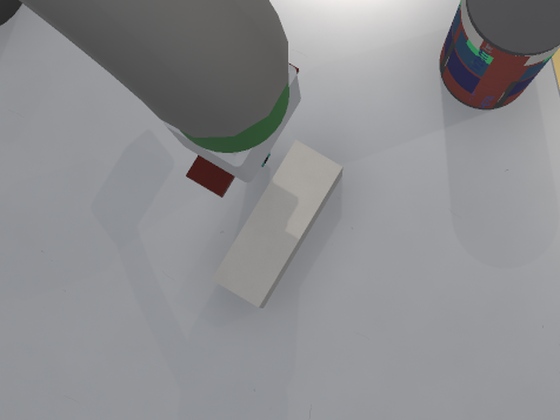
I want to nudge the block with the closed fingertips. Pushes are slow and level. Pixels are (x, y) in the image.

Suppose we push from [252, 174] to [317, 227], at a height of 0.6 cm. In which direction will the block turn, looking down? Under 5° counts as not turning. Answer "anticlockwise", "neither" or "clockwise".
clockwise
